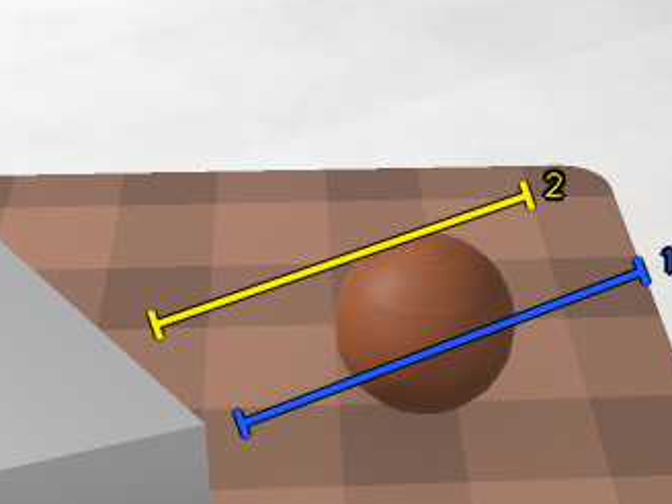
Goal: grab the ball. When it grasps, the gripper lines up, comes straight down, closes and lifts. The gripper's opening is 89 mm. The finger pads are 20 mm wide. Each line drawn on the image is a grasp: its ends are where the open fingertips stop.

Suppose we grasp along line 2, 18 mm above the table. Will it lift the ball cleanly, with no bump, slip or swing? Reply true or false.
false
